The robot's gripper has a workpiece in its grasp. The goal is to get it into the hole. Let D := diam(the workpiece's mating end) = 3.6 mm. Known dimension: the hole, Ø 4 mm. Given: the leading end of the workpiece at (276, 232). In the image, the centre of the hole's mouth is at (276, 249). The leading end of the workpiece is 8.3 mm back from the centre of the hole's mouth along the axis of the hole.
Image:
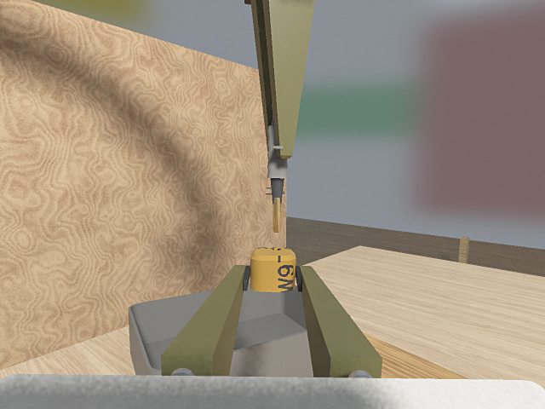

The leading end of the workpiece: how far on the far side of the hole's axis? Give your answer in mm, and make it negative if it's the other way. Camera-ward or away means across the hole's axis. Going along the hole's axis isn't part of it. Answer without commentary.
0.0
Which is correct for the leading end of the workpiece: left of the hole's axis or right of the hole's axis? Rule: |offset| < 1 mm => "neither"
neither
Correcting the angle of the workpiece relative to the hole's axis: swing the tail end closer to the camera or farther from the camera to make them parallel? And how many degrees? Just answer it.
0 degrees
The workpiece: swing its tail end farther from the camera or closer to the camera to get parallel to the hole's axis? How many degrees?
0 degrees
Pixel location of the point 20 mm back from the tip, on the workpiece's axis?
(277, 189)
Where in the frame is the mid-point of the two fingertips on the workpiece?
(279, 158)
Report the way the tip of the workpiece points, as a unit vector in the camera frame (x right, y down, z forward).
[-0.01, 0.99, 0.12]
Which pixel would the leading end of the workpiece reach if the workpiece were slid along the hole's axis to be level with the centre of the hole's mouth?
(276, 249)
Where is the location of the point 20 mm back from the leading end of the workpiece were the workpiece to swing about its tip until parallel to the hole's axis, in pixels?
(277, 189)
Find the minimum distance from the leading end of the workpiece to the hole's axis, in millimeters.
0.0
